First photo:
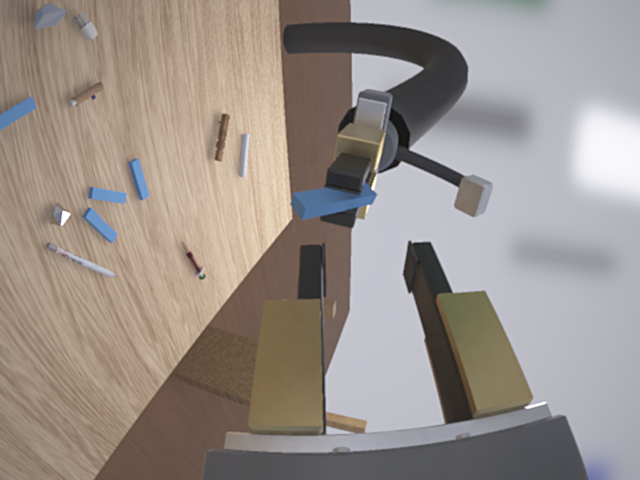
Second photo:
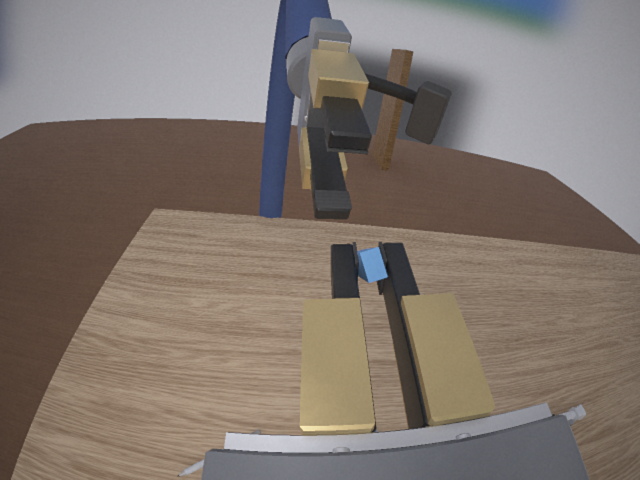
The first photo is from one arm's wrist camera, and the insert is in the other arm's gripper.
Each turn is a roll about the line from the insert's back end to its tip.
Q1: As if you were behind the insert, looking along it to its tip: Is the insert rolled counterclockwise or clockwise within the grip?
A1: Counterclockwise
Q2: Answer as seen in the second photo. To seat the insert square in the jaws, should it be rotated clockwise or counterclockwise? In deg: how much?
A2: Clockwise, 16 degrees
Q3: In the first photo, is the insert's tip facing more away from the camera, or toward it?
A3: Toward
